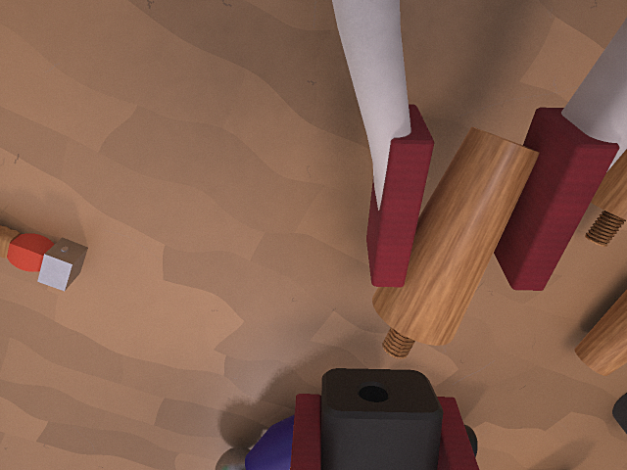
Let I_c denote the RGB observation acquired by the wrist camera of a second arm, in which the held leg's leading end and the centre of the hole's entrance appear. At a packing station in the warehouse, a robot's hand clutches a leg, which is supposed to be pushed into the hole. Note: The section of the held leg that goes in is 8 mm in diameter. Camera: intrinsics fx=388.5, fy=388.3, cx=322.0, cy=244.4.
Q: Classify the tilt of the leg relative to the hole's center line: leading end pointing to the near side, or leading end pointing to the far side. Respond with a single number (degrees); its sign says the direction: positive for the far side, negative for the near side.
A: +9
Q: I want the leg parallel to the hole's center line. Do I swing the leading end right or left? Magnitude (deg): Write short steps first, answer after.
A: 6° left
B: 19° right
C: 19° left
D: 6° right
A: Leading end at (394, 349)
50 mm back along its center line: (477, 191)
If it were straight, that would be at (407, 174)
The difference has a component of 68.3 px right
At about 4.18 px/mm, that's 68.3 / 4.18 = 16.3 mm
Its tail end leans asin(16.3 / 50) = 19° that way, so its leading end points left
=> B
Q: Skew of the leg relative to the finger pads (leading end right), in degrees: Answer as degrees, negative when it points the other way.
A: -17
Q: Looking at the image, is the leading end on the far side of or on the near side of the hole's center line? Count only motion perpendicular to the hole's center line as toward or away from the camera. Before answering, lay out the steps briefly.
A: Leading end at (394, 349), hole at (373, 391)
Gap along the axis ≈ 13.1 mm
Pushed straight in, it lands at (391, 390)
Its miss has a component of 3.4 px to the far side
Scale that way ≈ 1.96 px/mm
Offset = 3.4 / 1.96 = 1.7 mm
=> far side
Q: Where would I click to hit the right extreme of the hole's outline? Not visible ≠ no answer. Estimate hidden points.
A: (388, 393)
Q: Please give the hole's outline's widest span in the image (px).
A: 29
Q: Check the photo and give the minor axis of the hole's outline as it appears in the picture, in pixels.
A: 17
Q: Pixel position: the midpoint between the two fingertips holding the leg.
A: (448, 262)
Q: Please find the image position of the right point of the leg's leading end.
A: (406, 354)
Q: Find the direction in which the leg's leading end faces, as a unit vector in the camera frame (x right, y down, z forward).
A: [-0.32, 0.86, 0.40]
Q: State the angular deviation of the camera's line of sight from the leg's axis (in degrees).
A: 57
